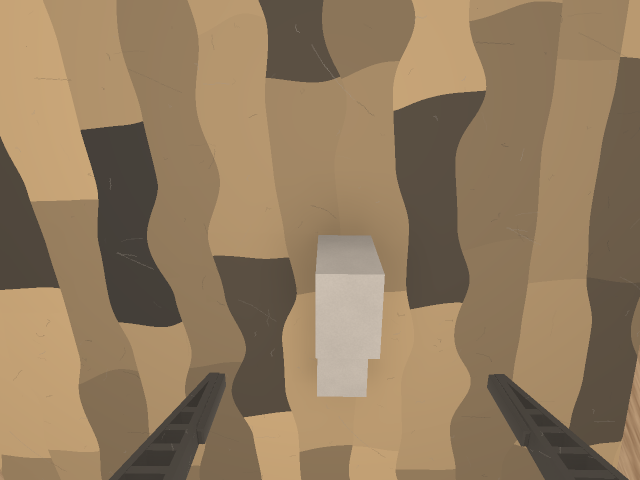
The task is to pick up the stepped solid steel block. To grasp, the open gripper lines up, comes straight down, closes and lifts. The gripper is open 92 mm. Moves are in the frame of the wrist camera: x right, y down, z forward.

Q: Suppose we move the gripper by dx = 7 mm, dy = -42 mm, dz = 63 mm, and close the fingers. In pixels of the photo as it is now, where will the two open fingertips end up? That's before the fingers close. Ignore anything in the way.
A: (267, 253) and (449, 253)

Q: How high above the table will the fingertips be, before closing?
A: 27 mm

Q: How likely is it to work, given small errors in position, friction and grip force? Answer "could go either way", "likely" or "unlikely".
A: could go either way

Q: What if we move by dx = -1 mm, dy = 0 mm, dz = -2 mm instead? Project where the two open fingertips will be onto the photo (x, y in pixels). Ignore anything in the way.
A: (222, 381) and (487, 383)

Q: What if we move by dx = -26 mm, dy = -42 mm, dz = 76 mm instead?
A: (209, 253) and (380, 253)

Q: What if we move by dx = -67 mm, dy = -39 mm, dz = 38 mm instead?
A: (96, 264) and (300, 264)

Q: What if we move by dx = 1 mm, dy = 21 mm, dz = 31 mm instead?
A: (245, 402) and (460, 403)

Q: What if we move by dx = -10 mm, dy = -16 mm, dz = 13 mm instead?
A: (207, 326) and (447, 326)

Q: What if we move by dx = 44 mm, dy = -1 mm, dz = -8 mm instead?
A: (353, 385) and (631, 386)

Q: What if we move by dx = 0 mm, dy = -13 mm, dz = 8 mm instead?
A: (230, 338) and (478, 339)

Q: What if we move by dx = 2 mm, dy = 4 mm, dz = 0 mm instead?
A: (232, 389) and (494, 391)
